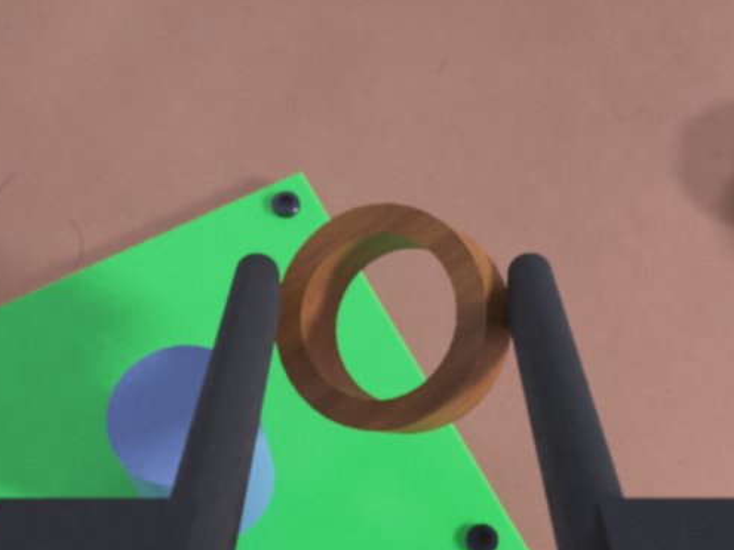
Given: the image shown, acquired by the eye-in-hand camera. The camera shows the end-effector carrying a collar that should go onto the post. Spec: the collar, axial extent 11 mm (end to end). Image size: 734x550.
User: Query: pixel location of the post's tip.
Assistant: (181, 413)
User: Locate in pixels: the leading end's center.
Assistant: (408, 326)
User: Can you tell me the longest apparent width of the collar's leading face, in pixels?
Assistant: 215
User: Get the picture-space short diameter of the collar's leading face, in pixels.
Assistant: 198
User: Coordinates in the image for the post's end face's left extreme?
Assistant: (106, 426)
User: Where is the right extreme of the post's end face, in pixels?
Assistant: (255, 399)
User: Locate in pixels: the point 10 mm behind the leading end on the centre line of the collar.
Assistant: (379, 316)
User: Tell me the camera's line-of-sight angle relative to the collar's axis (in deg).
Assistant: 22
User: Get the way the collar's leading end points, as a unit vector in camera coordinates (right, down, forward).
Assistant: [0.37, 0.15, 0.92]
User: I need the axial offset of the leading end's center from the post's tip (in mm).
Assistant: 7.5
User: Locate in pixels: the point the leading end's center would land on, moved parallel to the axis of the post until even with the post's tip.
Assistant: (407, 349)
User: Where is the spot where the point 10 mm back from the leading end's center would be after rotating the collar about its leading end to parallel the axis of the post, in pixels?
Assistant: (409, 291)
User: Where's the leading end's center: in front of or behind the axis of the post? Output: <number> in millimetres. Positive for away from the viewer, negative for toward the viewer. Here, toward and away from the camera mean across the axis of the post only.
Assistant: 3.3
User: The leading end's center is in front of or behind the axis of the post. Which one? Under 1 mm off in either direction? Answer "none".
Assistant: Behind
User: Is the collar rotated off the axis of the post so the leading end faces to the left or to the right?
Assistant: Right
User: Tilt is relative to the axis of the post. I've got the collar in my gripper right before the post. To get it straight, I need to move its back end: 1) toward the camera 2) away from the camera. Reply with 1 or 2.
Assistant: 2
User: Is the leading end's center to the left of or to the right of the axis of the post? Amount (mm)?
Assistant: 31.2 mm right
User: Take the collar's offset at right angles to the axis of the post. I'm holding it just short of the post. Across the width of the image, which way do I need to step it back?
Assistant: To the left.
